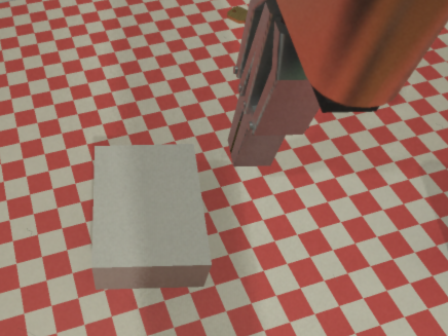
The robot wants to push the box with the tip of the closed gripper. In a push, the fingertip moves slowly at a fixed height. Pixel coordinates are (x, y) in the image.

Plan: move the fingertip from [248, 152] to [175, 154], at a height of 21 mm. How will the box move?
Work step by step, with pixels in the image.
In the image, it goes mostly left.
The center of mass is at [146, 213]. Projected to the push's height, it's at [147, 208].
The push's line passes above the center of mass.
Pushing left, above the center of mass, turns it counterclockwise.
Answer: It slides, and turns counterclockwise by about 20° (seen from above).
